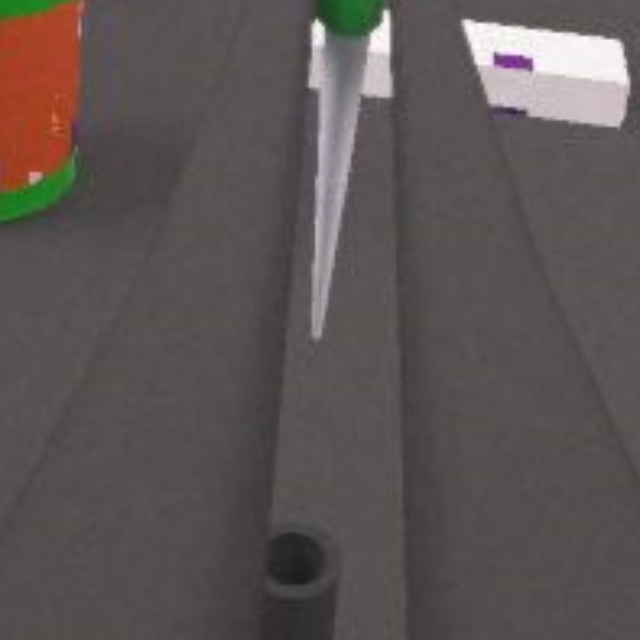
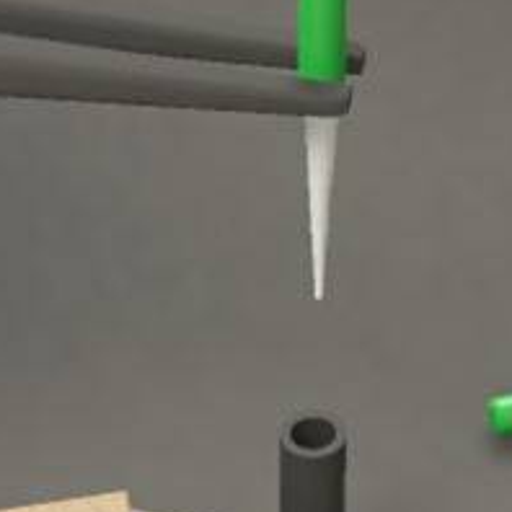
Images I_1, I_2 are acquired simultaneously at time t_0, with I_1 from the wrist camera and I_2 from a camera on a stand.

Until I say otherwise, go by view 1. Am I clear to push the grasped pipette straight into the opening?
Yes. It's lined up and straight, so slide it straight in.

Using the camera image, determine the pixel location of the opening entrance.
(293,558)

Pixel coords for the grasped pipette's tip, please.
(316,336)

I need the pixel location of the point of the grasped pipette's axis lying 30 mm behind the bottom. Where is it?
(340,98)

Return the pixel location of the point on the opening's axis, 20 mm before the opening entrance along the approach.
(307,417)

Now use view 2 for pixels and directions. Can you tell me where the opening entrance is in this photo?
(313,433)

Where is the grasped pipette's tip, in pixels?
(319,296)

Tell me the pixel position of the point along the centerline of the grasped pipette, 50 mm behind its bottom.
(322,46)

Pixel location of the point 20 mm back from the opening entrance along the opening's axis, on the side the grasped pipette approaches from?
(314,344)

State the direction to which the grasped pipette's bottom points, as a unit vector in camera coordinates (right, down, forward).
[-0.06, 0.87, 0.49]

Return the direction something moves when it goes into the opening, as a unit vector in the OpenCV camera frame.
[-0.06, 0.87, 0.49]

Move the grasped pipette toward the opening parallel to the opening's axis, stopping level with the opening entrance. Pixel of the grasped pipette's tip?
(316,433)

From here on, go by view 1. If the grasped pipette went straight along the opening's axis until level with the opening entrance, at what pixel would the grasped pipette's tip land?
(294,554)
